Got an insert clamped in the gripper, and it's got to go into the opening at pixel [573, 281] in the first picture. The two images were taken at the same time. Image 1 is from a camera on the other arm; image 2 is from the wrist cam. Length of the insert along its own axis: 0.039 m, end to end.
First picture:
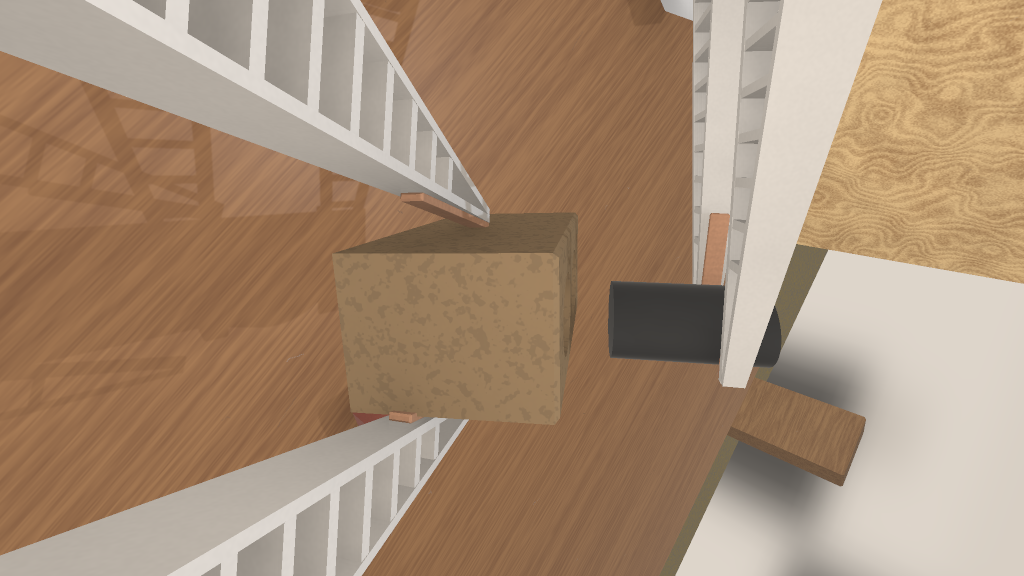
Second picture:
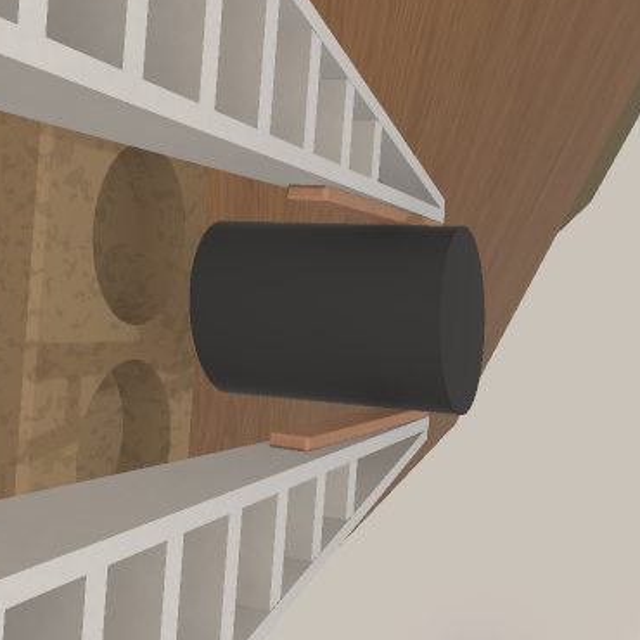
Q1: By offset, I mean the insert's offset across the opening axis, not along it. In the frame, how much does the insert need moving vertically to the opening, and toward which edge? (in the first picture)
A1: 10.2 mm, toward the top edge
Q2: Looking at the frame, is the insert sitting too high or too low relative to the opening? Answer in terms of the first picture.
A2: Too low
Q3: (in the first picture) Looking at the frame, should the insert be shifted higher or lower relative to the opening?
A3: Higher
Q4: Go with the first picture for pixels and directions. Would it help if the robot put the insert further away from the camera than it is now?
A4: Yes
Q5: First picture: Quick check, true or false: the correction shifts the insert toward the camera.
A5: False
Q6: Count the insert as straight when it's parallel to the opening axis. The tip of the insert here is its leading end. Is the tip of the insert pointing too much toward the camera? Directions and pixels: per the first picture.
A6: Yes
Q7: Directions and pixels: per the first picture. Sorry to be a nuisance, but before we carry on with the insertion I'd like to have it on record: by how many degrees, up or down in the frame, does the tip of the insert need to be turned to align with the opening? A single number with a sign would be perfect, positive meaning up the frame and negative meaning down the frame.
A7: -2°
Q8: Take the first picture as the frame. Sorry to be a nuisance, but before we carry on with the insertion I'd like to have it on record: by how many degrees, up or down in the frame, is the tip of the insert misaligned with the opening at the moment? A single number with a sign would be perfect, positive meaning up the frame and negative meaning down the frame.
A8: +2°
